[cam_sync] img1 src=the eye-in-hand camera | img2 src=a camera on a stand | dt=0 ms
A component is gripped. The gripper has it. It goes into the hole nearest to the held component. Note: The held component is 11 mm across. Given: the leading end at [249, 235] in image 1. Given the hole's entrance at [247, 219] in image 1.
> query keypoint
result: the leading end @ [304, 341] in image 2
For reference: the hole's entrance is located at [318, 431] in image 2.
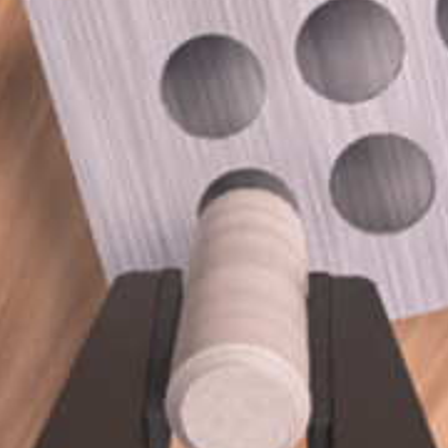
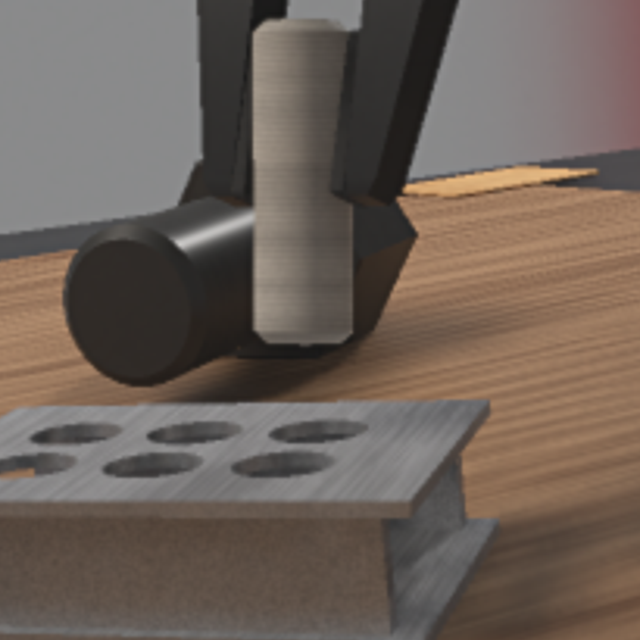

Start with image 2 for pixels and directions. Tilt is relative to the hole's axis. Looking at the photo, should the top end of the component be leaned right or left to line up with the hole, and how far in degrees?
Left, 5°
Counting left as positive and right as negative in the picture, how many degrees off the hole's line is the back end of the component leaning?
-5°
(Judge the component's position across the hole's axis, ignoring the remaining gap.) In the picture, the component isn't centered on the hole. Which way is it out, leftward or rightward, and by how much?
Leftward, 0.7 mm
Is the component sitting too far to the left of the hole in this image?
Yes
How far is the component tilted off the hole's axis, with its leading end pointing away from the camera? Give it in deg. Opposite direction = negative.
-7
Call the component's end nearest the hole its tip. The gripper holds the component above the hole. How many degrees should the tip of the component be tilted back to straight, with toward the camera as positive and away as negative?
-7°
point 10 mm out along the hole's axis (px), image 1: [245, 241]
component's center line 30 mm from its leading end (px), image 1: [239, 377]
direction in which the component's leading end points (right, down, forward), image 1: [0.10, -0.41, 0.91]
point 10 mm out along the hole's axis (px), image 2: [310, 344]
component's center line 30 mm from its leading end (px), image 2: [301, 75]
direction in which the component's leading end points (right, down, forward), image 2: [0.00, 1.00, -0.05]
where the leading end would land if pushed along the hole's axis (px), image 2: [312, 432]
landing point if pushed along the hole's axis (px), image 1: [251, 212]
